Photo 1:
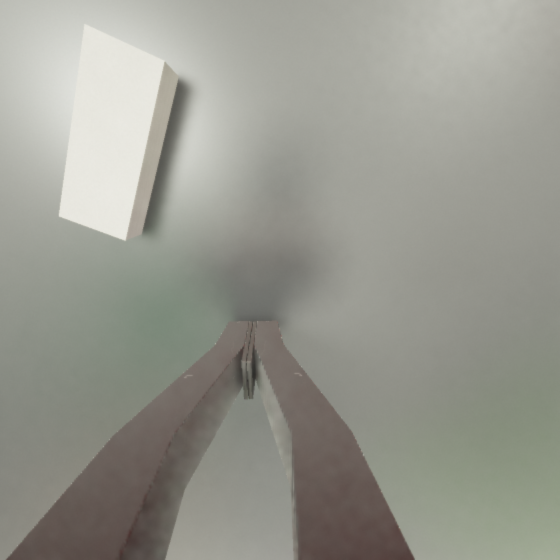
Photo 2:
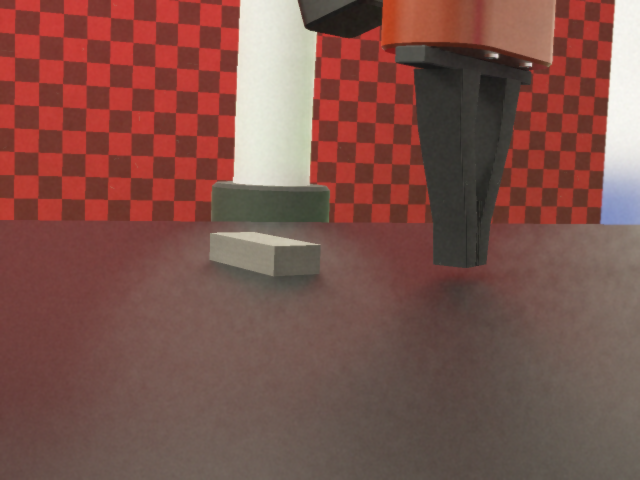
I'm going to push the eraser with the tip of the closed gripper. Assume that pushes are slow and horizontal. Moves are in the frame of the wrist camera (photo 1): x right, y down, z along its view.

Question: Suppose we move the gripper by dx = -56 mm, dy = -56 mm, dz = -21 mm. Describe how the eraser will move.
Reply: It slides, and turns clockwise by about 45° (seen from above).

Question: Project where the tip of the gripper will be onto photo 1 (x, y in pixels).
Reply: (75, 177)

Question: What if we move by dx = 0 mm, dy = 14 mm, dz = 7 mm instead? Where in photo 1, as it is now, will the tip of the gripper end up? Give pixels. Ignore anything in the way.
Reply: (255, 366)

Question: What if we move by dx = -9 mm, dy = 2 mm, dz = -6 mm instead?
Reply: (228, 344)
